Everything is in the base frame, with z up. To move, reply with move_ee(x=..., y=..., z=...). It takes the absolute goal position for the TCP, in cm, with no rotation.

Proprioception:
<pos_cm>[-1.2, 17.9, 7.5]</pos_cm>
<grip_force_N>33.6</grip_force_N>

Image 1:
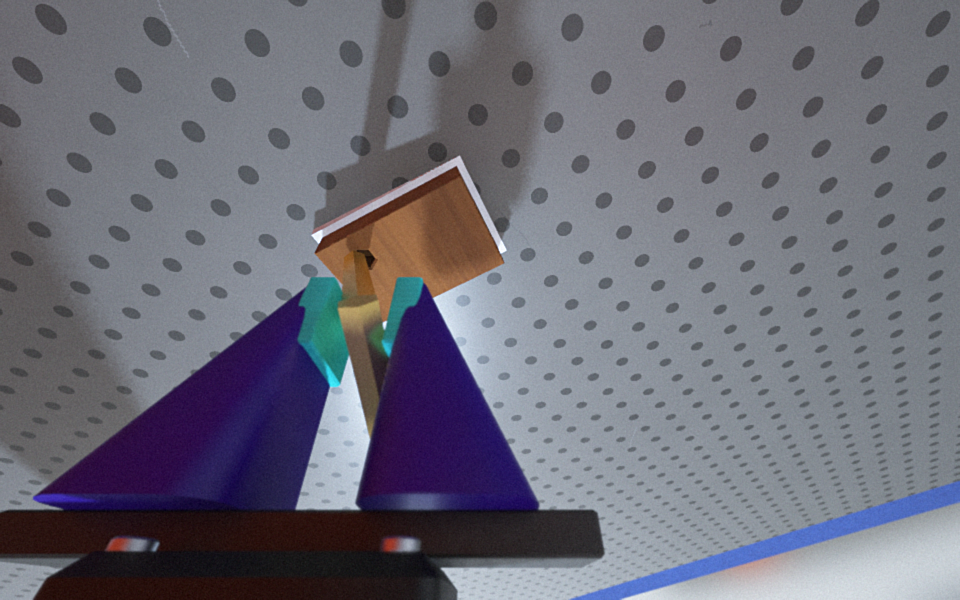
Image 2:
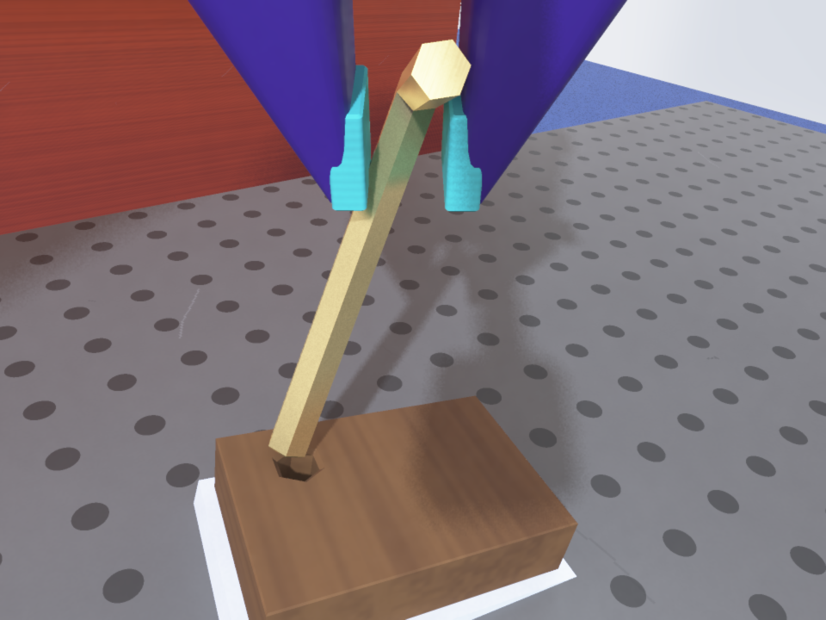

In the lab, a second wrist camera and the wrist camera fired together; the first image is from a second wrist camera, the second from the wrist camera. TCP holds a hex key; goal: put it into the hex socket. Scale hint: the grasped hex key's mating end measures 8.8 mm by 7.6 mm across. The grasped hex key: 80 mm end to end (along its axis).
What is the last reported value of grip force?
33.6 N
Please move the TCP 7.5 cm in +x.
move_ee(x=6.3, y=17.9, z=7.5)
